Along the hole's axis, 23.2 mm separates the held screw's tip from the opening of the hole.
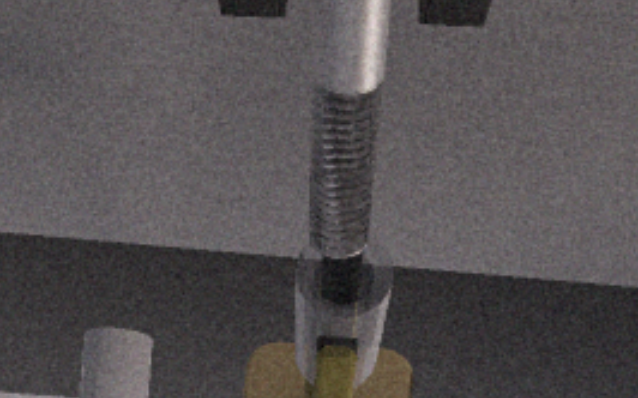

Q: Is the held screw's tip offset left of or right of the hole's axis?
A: Left

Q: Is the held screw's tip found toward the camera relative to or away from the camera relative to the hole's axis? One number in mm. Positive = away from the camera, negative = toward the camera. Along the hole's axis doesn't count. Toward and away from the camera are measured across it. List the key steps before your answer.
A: Tip at (338, 238), hole at (344, 272)
Gap along the axis ≈ 23.2 mm
Pushed straight in, it lands at (332, 302)
Its miss has a component of 31.6 px toward the camera
Scale that way ≈ 4.93 px/mm
Offset = 31.6 / 4.93 = 6.4 mm
Final answer: -6.4

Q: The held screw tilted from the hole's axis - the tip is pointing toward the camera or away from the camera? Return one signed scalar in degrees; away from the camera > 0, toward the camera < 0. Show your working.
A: If it were straight, the held screw would be seen about 30° from end-on
It's seen about 48° from end-on
Its tail end leans 48 - 30 = 18° away from the camera, so its tip points toward the camera
Final answer: -18
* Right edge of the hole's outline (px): (375, 274)
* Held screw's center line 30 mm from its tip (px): (348, 66)
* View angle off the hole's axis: 28°
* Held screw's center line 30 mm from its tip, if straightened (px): (348, 121)
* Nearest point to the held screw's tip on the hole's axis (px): (351, 203)
